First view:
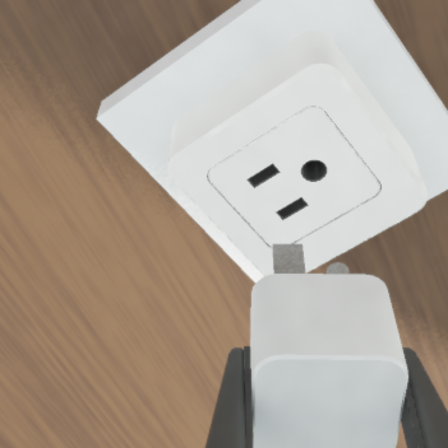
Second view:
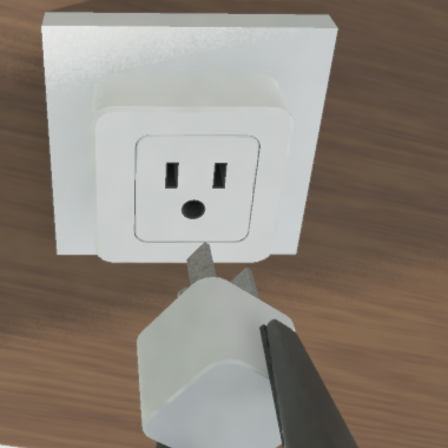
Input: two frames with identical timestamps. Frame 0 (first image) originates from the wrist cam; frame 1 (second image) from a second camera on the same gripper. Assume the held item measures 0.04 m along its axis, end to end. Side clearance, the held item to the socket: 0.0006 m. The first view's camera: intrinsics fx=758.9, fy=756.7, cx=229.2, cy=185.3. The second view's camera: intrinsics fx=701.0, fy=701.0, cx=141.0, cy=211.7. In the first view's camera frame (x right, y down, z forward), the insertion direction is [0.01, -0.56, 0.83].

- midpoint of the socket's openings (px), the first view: (294, 182)
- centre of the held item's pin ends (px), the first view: (310, 269)
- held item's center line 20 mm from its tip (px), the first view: (317, 333)
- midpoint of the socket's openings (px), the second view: (194, 191)
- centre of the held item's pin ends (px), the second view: (204, 277)
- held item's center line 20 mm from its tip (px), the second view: (216, 341)
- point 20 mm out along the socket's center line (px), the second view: (201, 237)
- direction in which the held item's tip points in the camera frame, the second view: [-0.05, -0.59, 0.81]
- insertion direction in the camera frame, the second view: [-0.02, -0.58, 0.81]
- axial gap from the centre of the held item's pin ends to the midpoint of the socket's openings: 34 mm
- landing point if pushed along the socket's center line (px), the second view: (192, 194)
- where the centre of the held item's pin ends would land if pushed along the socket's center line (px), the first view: (299, 182)
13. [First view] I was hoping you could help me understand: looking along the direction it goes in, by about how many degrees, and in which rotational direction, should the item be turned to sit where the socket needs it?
37.1° counterclockwise
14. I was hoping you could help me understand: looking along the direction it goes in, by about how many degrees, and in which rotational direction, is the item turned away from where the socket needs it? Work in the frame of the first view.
37.1° clockwise
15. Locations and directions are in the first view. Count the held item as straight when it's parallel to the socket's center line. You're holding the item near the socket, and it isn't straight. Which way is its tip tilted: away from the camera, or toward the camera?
away
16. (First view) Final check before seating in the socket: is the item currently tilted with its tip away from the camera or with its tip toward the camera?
It is tilted with its tip 2.0° away from the camera.
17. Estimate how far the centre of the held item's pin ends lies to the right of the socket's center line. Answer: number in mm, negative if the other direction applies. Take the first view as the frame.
1
